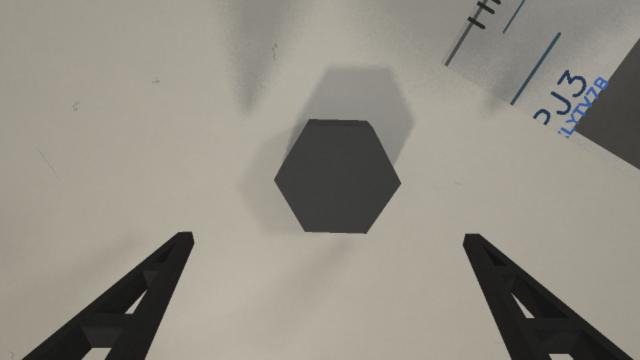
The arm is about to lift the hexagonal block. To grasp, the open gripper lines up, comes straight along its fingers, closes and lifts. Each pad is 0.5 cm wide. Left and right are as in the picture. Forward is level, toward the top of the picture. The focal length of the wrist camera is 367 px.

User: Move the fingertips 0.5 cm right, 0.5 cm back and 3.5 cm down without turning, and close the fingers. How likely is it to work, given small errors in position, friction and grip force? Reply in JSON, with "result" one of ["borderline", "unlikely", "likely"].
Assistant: {"result": "borderline"}
